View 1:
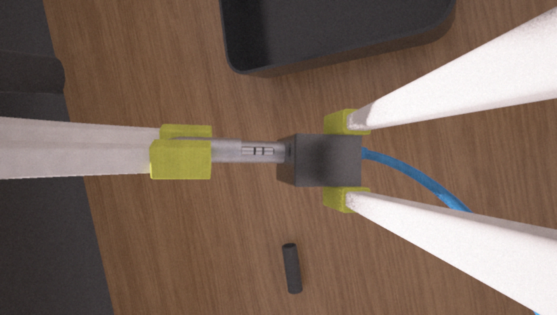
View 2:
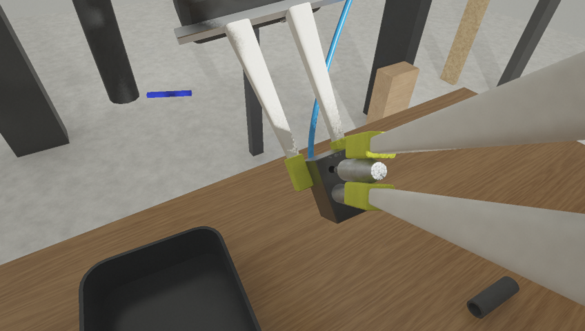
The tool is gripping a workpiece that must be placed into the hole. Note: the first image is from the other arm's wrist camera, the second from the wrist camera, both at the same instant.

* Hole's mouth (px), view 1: (289, 151)
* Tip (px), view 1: (273, 151)
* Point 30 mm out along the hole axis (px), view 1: (218, 150)
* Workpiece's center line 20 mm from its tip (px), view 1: (225, 150)
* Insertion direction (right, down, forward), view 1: [0.98, 0.02, 0.21]
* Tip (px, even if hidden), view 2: (336, 169)
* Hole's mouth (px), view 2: (332, 169)
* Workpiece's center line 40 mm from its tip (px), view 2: (373, 170)
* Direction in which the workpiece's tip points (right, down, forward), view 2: [-0.23, 0.00, 0.97]
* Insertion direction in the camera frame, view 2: [-0.23, 0.00, 0.97]
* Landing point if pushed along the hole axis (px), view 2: (331, 169)
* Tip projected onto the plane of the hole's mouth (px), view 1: (289, 151)
